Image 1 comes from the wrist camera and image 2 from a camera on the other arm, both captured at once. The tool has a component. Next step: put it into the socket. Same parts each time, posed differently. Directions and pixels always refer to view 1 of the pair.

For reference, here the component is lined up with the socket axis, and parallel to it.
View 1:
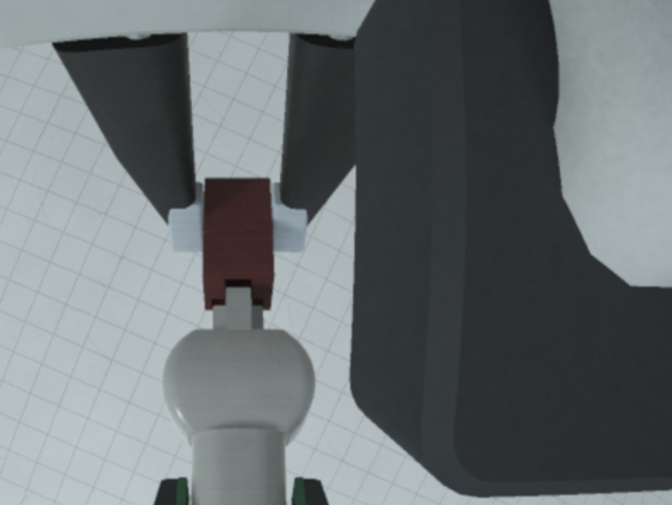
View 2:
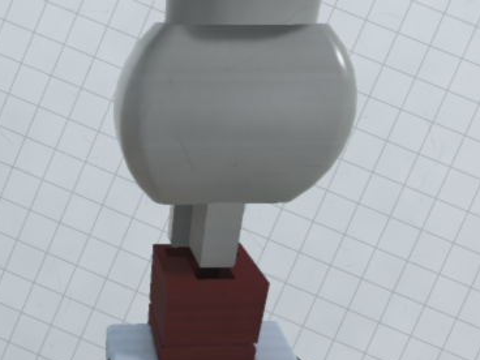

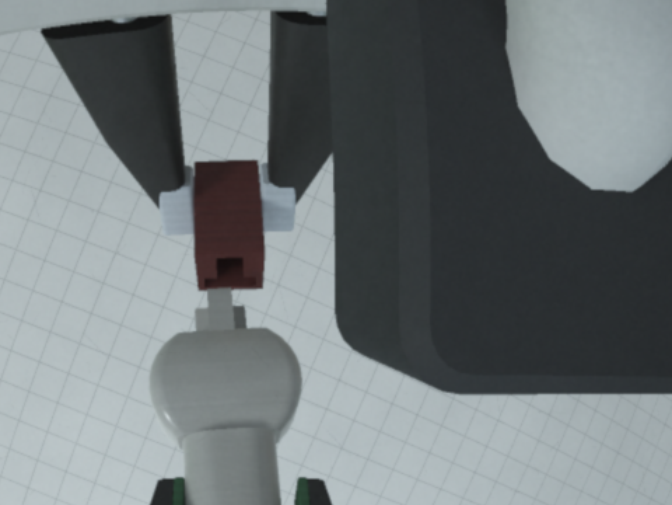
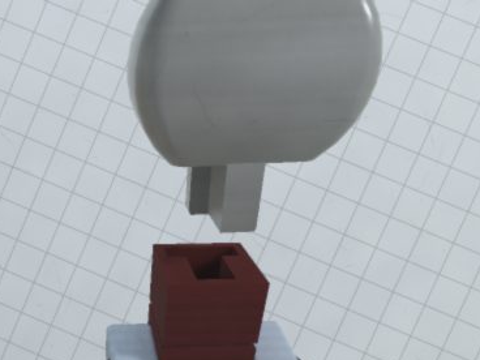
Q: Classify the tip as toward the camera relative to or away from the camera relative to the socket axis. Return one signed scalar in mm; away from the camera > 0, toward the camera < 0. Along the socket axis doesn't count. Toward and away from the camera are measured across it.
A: 1
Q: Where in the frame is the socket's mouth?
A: (230, 272)
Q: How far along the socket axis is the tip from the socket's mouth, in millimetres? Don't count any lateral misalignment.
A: 8 mm

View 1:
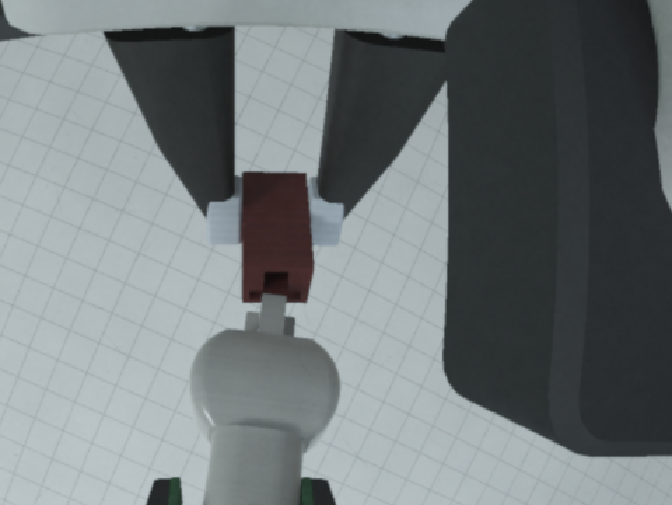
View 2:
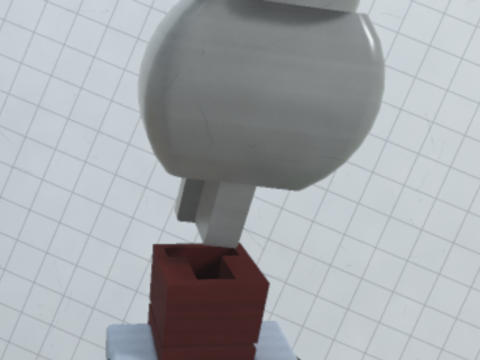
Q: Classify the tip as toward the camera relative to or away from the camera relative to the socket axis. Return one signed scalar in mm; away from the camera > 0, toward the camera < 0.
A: 2
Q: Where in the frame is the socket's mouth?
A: (276, 286)
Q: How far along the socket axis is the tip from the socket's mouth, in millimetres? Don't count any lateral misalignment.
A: 5 mm

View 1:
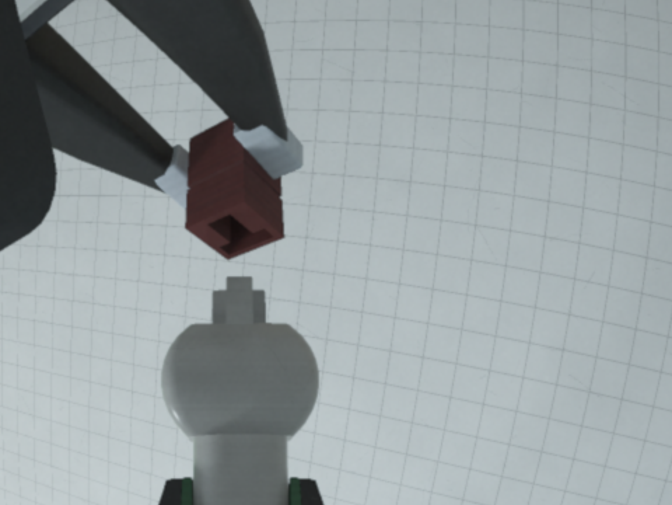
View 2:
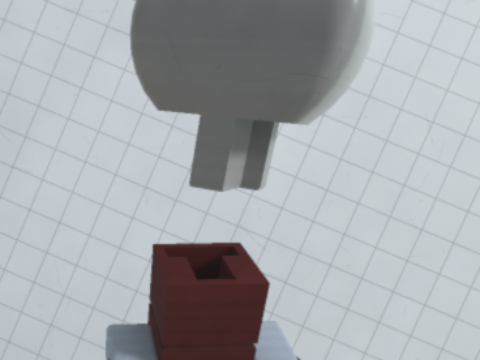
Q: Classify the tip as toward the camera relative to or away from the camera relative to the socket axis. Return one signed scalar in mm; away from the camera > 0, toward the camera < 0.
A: 3
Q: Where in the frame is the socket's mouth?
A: (235, 233)
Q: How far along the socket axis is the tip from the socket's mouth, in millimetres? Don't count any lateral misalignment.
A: 13 mm

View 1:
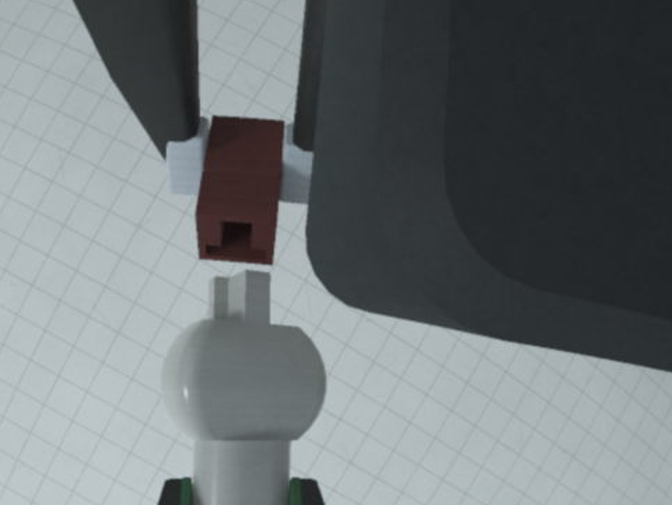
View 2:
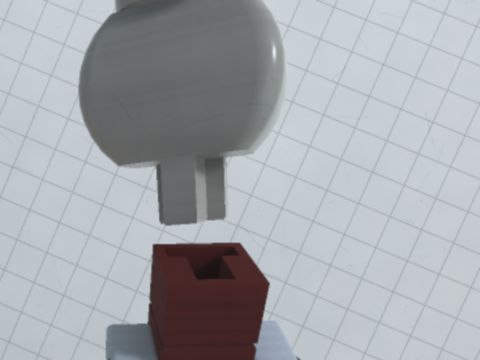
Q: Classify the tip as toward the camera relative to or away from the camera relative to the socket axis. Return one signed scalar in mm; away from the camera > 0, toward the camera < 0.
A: 5
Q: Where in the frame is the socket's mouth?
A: (235, 240)
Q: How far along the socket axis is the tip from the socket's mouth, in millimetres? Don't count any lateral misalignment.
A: 5 mm

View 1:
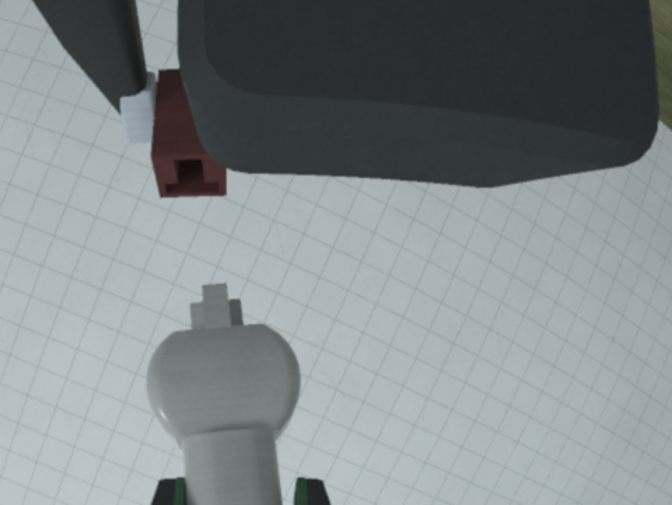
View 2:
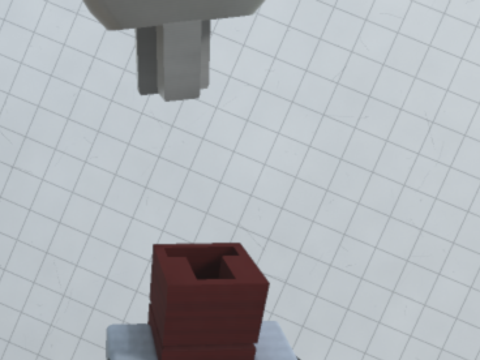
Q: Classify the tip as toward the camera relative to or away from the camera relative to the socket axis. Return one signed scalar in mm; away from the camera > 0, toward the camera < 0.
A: 12
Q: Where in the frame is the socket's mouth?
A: (190, 176)
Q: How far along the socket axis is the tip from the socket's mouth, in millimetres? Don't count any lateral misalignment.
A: 26 mm
